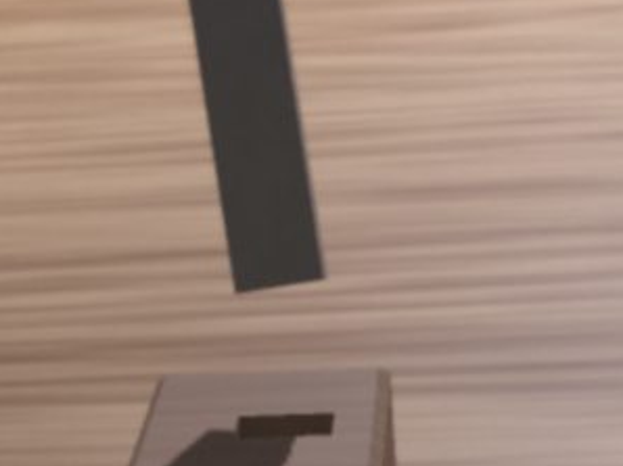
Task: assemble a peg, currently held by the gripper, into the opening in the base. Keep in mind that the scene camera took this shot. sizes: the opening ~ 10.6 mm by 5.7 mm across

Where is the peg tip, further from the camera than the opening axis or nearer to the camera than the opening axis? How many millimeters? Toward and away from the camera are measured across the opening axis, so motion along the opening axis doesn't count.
11 mm further
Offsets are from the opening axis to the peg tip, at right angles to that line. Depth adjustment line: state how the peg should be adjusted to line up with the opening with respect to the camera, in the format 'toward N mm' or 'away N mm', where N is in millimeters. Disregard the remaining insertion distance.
toward 11 mm
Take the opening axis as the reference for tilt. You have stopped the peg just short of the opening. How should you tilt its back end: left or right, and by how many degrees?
Right, 4.4°
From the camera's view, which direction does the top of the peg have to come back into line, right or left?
Right
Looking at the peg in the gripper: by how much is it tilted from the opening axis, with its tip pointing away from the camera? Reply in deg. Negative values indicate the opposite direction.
-20.8
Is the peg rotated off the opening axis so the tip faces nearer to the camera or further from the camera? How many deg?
20.8 degrees nearer
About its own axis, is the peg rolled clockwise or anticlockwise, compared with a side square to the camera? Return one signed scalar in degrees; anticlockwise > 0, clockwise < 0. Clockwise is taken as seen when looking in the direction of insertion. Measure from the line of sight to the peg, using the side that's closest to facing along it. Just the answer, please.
-6.7
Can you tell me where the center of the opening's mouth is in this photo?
[284, 425]
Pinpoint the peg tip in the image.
[281, 286]
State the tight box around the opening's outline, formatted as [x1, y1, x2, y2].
[232, 412, 335, 438]
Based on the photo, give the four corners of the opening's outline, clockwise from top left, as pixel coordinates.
[238, 415], [335, 412], [331, 435], [232, 438]
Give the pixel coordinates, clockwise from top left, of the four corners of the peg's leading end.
[234, 294], [241, 293], [328, 279], [323, 280]
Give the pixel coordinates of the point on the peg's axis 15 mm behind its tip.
[260, 153]
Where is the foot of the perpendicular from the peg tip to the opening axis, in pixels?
[276, 325]
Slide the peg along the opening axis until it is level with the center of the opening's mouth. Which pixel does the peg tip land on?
[289, 382]
